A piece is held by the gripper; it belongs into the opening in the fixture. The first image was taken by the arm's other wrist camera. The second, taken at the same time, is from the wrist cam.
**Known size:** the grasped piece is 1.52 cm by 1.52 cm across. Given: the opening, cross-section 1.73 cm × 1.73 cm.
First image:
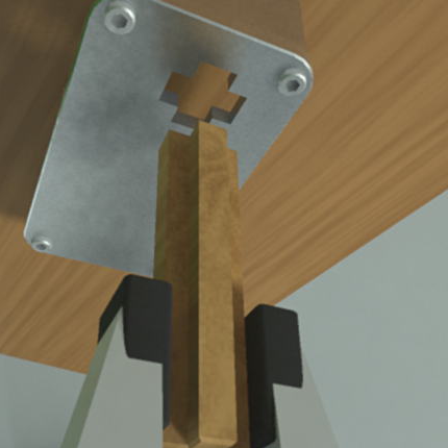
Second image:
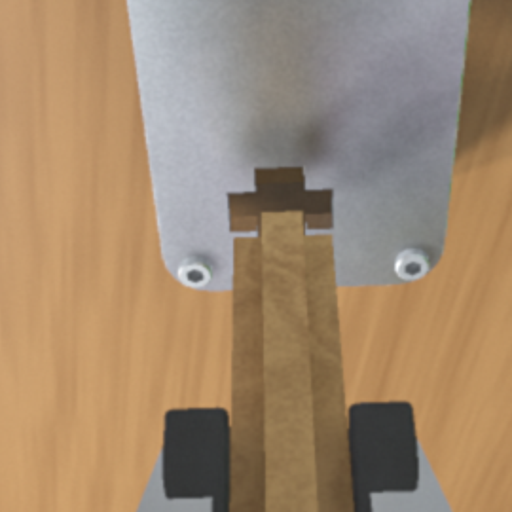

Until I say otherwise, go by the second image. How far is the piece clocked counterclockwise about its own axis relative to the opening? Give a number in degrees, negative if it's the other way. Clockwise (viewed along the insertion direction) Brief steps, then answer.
Across its tip, its midline runs from (238, 250) to (328, 247)
Matched to the opening, that would run from (238, 250) to (328, 247)
So it's rolled about 0°
Answer: 0
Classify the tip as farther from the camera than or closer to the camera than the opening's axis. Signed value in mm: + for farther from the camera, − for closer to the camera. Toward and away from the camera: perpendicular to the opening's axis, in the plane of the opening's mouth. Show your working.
The second image: tip at (283, 248), opening at (280, 211)
The first image: tip at (197, 148), opening at (202, 99)
Let g be the gap along the axis, d the offset away from the second image's camera, and s the offset to the right in the second image
s ≈ 0.2 mm
In the second image it looks 5.8 mm out along the axis: 0.62 g + 0.79 d = 5.8
In the first image it looks 9.6 mm out along the axis: 0.66 g - 0.69 d - 0.31 s = 9.6
Solving: g = 12.3 mm, d = -2.3 mm
Answer: -2.3
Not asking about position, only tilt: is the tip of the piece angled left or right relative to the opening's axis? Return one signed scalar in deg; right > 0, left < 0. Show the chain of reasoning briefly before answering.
Tip at (283, 248)
30 mm back along its center line: (287, 390)
If it were straight, that would be at (287, 390)
The difference has a component of 0.0 px left
At about 7.27 px/mm, that's 0.0 / 7.27 = 0.0 mm
Its rear end leans asin(0.0 / 30) = 0° that way
Answer: 0
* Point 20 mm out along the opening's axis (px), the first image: (203, 168)
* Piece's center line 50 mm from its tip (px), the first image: (197, 367)
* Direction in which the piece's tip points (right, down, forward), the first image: [0.00, -0.87, 0.50]
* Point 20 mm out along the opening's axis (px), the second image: (283, 293)
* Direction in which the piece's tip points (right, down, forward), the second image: [-0.01, -0.75, 0.66]
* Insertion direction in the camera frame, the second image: [-0.01, -0.75, 0.66]
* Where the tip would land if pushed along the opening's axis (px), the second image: (281, 199)
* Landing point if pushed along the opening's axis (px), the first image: (197, 106)
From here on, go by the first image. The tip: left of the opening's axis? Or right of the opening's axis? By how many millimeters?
Left, 1.1 mm
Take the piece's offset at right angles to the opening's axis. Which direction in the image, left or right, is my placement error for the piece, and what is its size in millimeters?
Left, 1.1 mm
